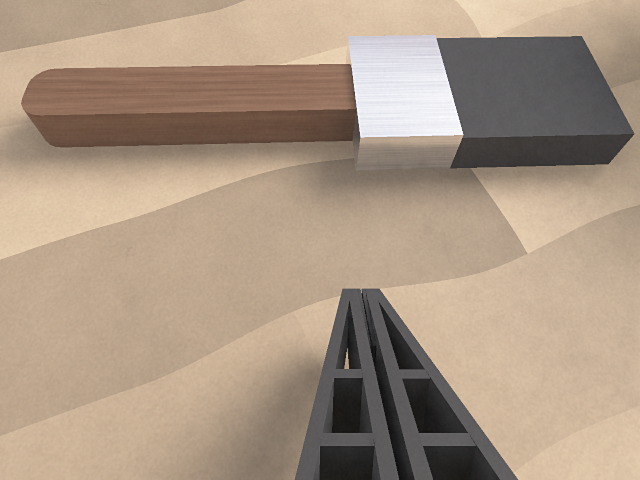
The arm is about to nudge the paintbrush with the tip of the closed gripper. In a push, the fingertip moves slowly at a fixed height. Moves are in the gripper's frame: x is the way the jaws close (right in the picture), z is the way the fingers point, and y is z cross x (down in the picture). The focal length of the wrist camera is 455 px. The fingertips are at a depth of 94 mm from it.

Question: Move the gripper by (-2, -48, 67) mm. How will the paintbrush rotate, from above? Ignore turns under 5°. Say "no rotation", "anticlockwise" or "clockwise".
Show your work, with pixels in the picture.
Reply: The push goes from (359, 310) to (340, 52).
In the picture, it goes mostly up.
The center of mass is at (365, 101). Projected to the push's height, it's at (366, 94).
The push's line passes left of the center of mass.
Pushing up, left of the center of mass, turns it clockwise.
Answer: clockwise
